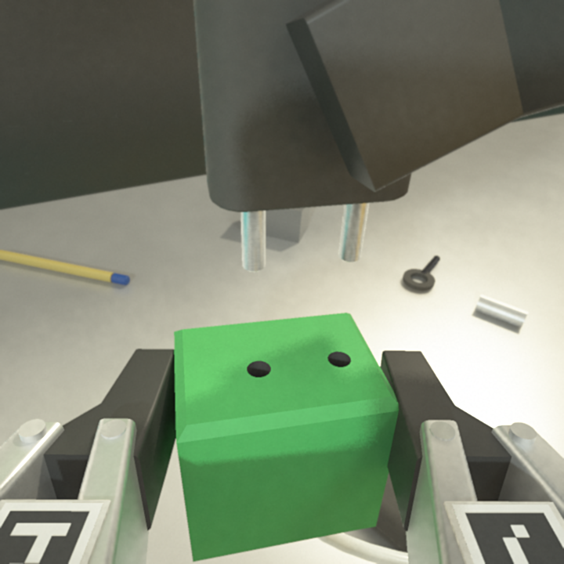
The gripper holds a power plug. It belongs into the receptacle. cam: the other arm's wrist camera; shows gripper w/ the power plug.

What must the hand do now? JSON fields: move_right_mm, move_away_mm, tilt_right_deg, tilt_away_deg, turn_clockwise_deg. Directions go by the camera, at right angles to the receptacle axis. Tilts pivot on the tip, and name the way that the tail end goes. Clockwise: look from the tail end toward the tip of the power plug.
{"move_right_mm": 0.8, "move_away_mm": 2.0, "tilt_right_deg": 0, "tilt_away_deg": 5, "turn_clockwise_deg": 0}
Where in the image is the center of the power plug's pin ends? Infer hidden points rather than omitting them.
x=302, y=262
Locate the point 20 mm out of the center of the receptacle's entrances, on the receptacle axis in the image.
x=304, y=291
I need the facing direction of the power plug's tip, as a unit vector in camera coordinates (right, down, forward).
[-0.03, 0.80, 0.60]
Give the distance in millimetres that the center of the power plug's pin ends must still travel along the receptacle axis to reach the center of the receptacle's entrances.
28.0 mm
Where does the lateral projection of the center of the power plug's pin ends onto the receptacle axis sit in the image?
x=306, y=257
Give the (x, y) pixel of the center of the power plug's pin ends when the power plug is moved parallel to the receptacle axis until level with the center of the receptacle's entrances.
x=296, y=369
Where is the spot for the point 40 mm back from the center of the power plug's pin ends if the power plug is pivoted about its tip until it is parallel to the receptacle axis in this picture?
x=316, y=27
